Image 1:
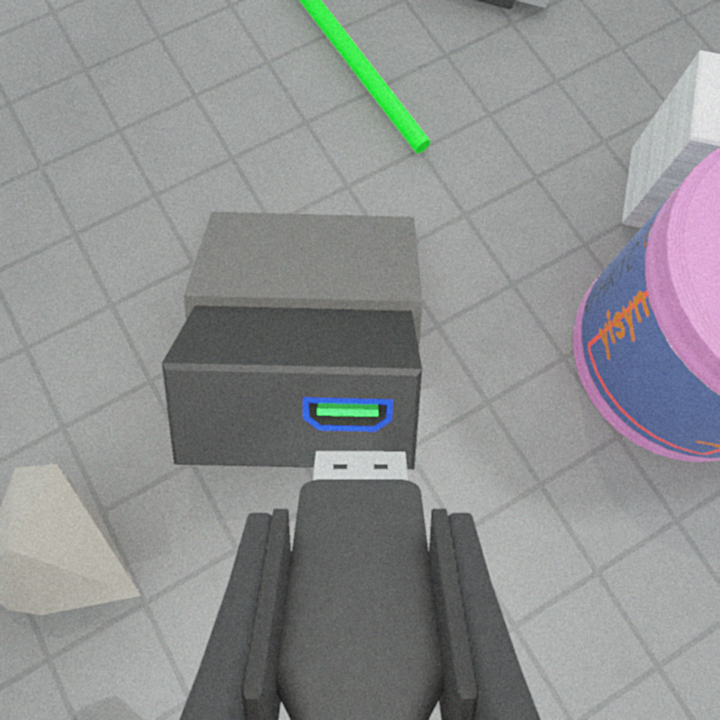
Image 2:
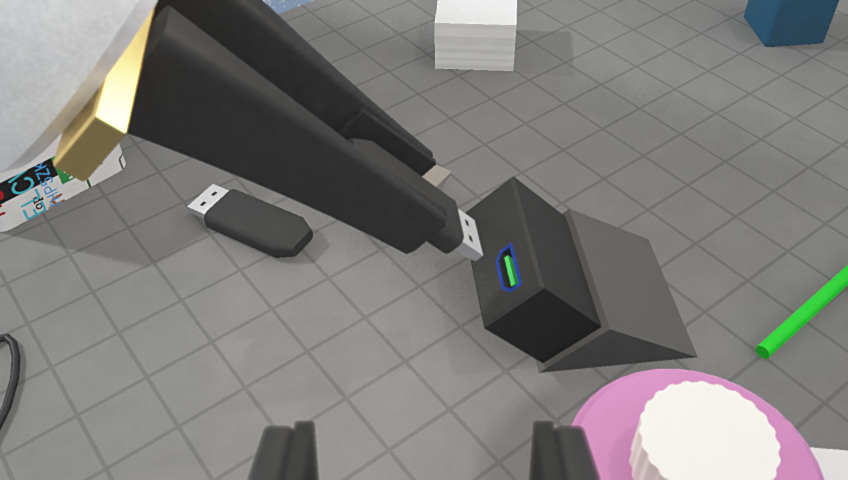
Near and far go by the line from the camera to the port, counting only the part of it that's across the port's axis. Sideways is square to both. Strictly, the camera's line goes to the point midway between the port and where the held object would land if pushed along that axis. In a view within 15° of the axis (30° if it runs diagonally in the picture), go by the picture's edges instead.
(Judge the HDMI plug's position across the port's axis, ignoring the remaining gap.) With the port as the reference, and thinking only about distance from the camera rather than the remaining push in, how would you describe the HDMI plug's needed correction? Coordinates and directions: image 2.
Further from the camera
